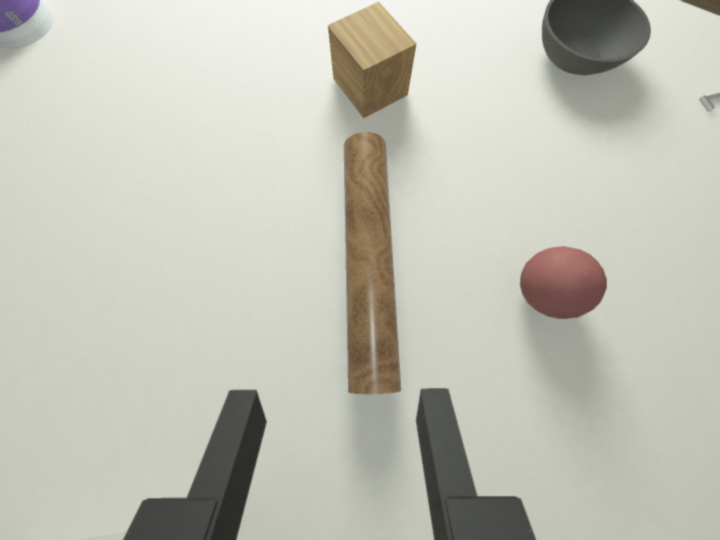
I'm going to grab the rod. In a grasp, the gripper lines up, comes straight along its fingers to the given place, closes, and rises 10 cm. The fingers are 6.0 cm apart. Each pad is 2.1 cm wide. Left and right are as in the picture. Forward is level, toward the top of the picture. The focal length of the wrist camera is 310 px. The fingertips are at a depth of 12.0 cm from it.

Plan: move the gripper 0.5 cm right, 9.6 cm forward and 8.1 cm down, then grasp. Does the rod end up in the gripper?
Yes.

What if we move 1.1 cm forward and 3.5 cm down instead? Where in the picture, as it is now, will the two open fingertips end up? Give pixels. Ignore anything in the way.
(286, 370) and (404, 369)

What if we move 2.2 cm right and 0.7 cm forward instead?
(319, 385) and (472, 384)

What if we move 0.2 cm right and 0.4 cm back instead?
(268, 416) and (424, 415)

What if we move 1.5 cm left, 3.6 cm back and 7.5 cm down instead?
(271, 453) and (373, 453)
